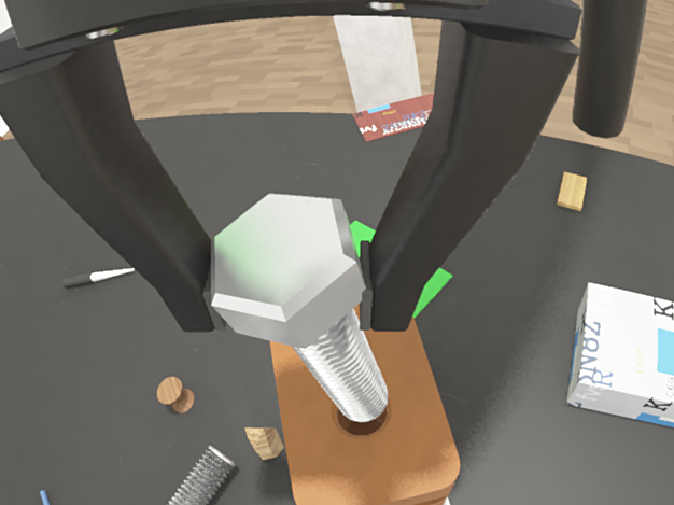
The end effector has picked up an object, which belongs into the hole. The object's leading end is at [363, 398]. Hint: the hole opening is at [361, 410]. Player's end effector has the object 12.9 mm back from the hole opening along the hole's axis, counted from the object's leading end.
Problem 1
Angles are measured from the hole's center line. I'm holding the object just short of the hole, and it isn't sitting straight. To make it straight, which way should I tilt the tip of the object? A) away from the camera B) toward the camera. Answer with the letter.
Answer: B

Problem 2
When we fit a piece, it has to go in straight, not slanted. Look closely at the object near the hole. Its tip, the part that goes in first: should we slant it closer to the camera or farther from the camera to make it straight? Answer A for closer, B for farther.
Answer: A

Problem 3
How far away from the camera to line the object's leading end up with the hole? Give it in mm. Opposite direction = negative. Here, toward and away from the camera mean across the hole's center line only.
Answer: +1

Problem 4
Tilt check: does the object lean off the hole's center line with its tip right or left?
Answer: right

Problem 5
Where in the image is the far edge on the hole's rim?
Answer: [356, 387]

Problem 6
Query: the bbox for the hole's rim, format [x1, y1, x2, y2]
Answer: [335, 387, 386, 434]

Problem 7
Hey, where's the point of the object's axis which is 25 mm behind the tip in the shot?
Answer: [349, 374]

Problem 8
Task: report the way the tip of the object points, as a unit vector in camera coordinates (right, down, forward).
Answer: [0.23, 0.44, 0.87]

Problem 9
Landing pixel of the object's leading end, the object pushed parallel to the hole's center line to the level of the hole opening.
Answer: [365, 410]

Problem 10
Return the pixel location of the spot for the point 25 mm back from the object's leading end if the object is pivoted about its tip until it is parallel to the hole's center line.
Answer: [358, 369]

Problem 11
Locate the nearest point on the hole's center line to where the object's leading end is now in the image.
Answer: [358, 397]
